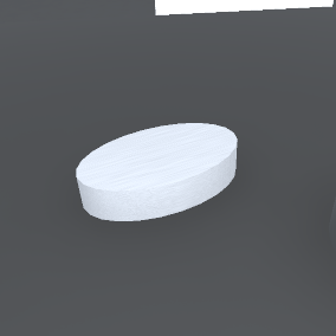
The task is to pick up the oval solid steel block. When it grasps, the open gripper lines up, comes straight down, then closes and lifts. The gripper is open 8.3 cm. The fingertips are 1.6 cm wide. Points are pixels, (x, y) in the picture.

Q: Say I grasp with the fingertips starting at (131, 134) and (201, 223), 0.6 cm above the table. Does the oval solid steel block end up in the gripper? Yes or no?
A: Yes
